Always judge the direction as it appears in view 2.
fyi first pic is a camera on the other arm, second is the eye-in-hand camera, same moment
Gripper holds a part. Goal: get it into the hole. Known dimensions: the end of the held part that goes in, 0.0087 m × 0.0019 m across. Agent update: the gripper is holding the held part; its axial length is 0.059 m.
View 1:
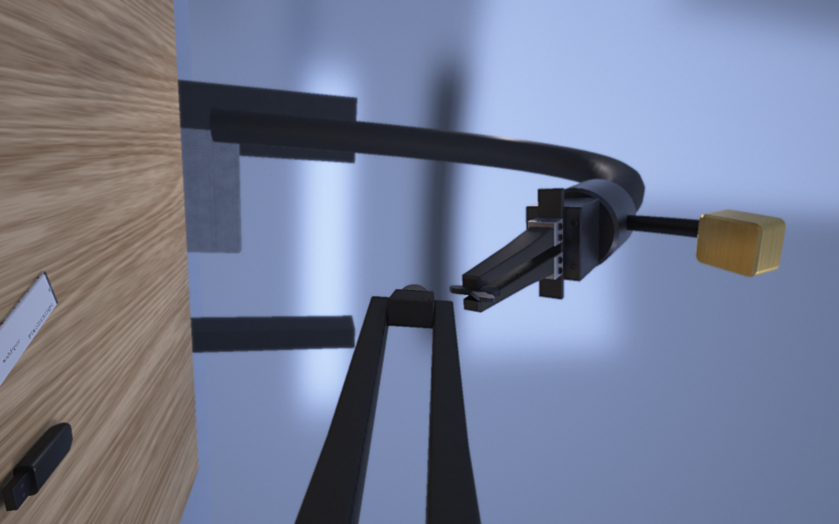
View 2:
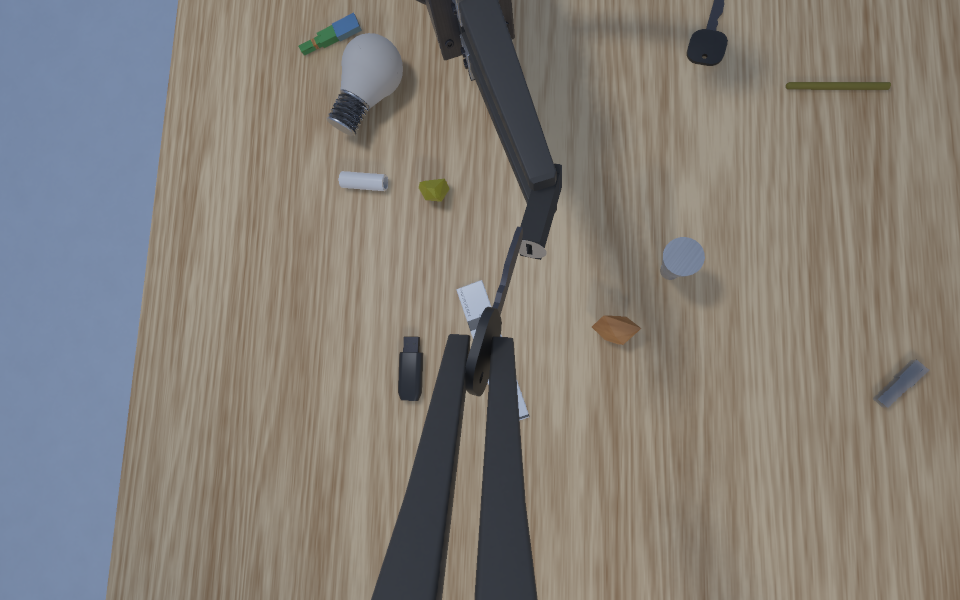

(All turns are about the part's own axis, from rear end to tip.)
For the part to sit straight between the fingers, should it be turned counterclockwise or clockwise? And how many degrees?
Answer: clockwise, 8°
